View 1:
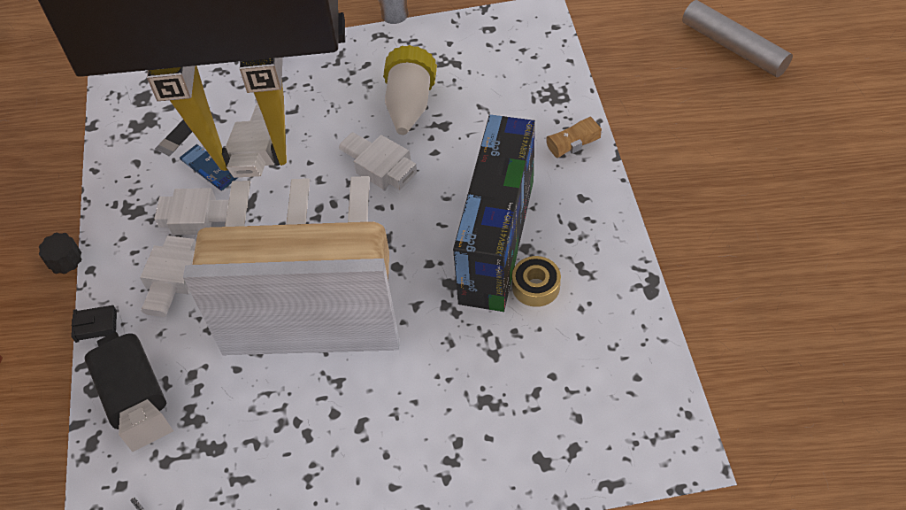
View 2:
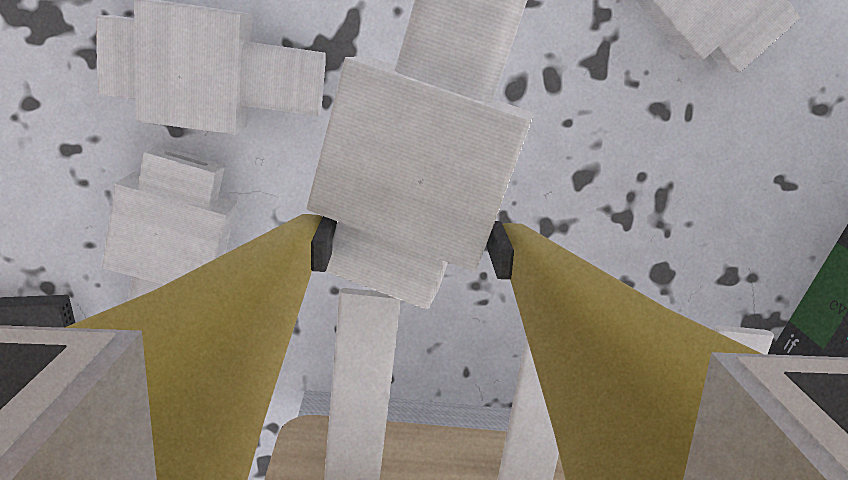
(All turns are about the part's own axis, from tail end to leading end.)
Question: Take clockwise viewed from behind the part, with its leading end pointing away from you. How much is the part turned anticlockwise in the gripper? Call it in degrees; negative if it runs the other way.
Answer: -13.4
